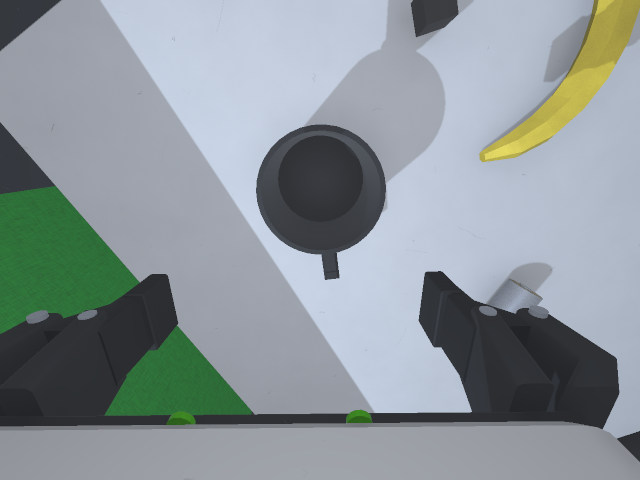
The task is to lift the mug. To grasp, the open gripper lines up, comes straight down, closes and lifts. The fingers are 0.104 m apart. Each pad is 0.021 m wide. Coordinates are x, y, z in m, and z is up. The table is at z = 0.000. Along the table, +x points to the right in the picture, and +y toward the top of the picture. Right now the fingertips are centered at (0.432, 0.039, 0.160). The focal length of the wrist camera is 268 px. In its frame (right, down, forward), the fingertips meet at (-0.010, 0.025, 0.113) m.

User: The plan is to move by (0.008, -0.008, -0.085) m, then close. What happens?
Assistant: It slips out as the fingers close.
